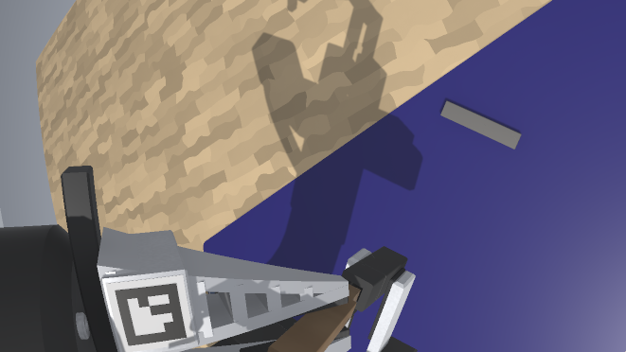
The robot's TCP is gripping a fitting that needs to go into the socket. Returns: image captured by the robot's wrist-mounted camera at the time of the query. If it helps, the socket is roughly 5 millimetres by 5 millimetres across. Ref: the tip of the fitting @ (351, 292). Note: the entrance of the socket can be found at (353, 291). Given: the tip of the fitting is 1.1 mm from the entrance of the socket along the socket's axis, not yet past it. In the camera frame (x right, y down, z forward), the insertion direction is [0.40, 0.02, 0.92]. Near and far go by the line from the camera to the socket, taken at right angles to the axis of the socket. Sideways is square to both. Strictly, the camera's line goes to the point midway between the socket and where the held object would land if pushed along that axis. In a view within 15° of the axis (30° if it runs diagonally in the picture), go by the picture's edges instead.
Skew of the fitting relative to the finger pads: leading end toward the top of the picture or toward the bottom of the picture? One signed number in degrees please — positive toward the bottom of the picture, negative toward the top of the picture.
0
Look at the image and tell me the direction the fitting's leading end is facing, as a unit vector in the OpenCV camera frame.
[0.30, -0.06, 0.95]
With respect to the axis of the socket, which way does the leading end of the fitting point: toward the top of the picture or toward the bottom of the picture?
Up
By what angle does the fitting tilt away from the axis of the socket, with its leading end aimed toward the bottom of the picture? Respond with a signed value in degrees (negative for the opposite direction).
-7
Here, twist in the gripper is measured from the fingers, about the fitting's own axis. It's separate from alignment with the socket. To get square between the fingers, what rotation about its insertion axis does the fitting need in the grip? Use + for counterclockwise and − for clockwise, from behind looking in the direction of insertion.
20°
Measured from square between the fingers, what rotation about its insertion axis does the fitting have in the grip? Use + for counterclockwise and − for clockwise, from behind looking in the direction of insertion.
-20°
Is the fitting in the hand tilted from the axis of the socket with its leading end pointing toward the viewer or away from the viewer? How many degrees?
1° away
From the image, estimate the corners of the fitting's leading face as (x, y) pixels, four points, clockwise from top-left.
(347, 282), (360, 289), (356, 301), (342, 294)
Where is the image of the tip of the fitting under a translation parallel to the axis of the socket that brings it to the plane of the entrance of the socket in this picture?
(353, 290)
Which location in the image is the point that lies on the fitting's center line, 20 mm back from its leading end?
(322, 324)
